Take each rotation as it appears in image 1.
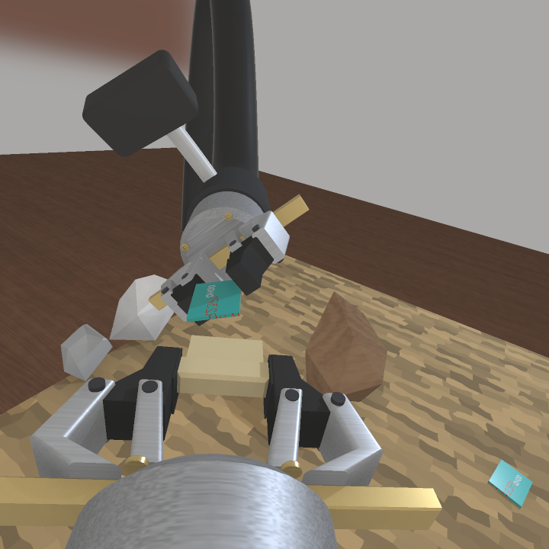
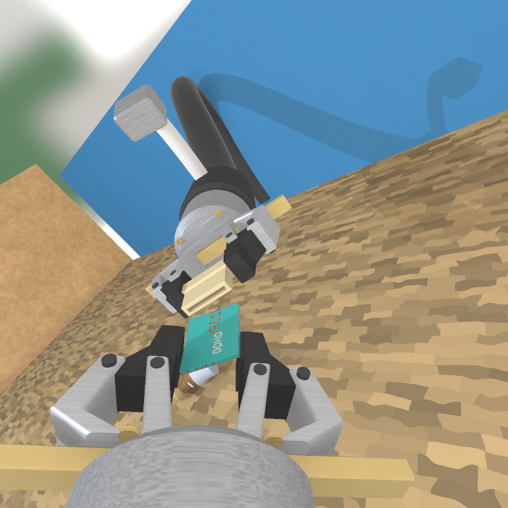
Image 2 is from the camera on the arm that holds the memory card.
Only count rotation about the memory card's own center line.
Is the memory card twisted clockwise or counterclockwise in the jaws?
clockwise
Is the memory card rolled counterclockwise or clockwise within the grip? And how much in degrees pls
clockwise, 28.8°
